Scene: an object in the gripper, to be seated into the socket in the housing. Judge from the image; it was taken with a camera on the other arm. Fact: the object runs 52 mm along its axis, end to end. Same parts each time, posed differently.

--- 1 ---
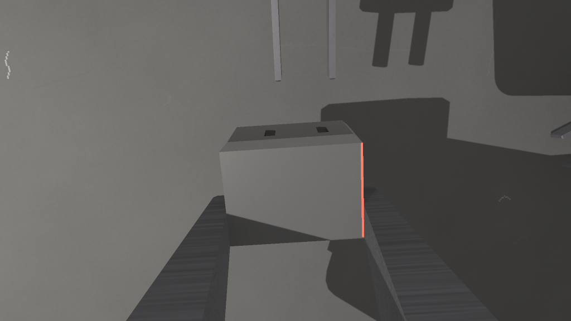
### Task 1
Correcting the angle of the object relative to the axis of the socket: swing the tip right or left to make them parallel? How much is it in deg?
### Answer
Right, 1 degree
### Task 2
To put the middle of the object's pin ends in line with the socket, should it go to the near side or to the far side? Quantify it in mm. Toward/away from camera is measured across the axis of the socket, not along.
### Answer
Near side, 3 mm
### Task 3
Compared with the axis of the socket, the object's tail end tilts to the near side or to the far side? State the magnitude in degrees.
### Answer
Near side, 5 degrees
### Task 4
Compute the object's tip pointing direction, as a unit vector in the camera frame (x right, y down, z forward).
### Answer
[0.04, 0.94, 0.35]

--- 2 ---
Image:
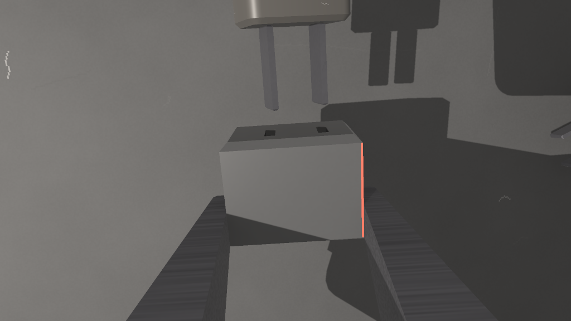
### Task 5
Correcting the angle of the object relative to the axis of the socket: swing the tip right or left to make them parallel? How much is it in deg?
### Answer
0 degrees
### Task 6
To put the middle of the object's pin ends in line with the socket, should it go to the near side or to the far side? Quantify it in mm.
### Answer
Near side, 2 mm
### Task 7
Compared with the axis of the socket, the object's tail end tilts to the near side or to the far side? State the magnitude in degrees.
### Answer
0 degrees
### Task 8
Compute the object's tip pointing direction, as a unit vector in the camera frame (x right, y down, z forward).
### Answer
[0.07, 0.96, 0.28]

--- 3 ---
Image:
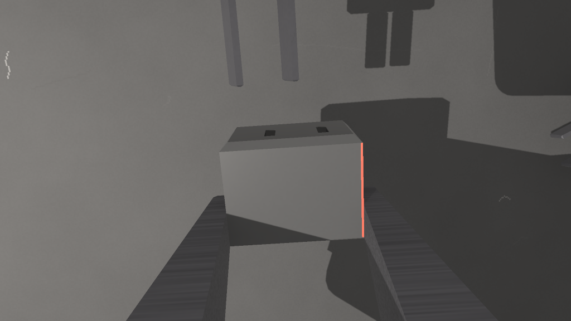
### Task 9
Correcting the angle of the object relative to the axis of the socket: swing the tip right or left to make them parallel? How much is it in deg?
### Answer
0 degrees
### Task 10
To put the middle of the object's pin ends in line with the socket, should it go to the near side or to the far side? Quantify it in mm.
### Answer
Far side, 6 mm
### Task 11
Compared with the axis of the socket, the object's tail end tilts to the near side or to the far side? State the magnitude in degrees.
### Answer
0 degrees
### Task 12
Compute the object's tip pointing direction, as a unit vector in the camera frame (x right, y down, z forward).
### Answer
[0.07, 0.96, 0.27]

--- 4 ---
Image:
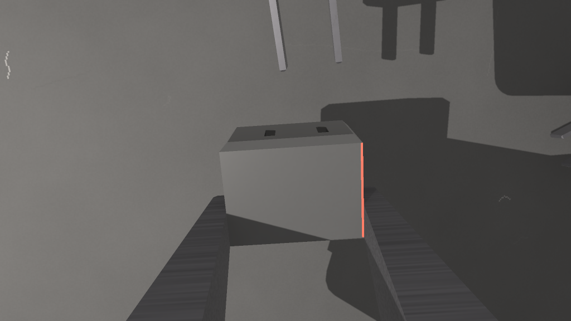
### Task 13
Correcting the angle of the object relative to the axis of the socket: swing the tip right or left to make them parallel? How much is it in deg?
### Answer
Left, 5 degrees
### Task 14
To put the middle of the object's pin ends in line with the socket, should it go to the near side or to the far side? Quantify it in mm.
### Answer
0 mm
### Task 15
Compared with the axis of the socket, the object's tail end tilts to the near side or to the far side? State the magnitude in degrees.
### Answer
Near side, 5 degrees
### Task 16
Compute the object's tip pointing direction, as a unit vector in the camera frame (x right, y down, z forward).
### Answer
[0.15, 0.93, 0.34]

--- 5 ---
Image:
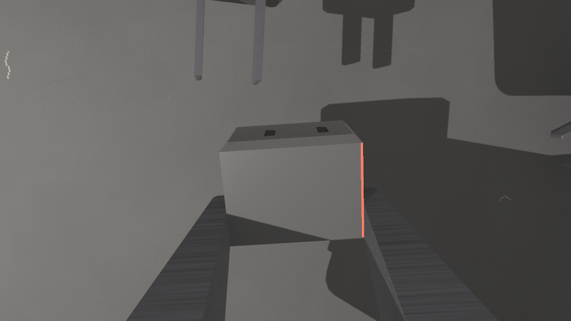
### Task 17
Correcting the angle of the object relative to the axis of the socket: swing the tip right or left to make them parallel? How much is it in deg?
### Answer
Right, 8 degrees
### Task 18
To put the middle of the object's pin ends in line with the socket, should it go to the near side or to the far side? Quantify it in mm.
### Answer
Far side, 6 mm
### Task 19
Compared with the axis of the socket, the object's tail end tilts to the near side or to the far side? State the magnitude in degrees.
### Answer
Far side, 11 degrees
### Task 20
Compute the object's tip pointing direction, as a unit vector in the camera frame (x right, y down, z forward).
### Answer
[-0.05, 1.00, 0.07]

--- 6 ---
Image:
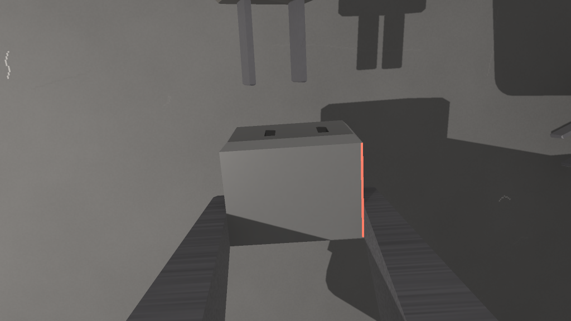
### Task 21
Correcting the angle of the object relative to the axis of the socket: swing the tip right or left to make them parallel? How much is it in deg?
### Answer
Right, 1 degree
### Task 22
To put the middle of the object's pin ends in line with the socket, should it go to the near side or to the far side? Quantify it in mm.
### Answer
Near side, 2 mm
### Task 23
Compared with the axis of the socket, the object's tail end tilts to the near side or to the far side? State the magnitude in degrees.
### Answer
Far side, 2 degrees
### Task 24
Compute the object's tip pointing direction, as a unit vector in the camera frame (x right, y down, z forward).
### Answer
[0.05, 0.97, 0.24]

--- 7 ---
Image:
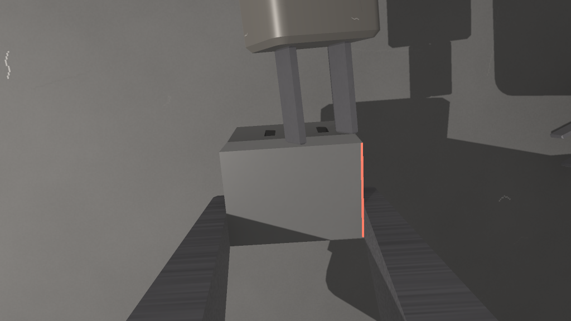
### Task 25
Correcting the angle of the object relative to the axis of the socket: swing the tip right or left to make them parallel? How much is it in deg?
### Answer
Left, 3 degrees
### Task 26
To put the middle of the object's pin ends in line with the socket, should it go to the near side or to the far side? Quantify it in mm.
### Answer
Far side, 12 mm
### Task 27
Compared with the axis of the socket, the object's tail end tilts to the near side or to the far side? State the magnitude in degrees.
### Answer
Far side, 4 degrees
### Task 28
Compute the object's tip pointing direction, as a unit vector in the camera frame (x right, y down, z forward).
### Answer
[0.12, 0.97, 0.20]

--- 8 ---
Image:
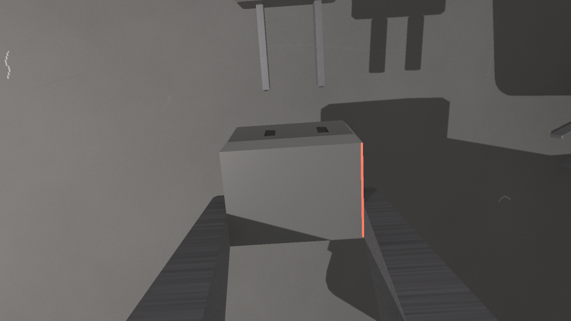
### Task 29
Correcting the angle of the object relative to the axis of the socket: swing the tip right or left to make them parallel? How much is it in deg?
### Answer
0 degrees
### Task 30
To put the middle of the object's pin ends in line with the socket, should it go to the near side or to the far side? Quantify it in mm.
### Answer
0 mm
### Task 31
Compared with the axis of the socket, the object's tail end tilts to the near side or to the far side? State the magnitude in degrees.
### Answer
0 degrees
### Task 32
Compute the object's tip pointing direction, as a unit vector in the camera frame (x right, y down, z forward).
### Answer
[0.07, 0.96, 0.27]
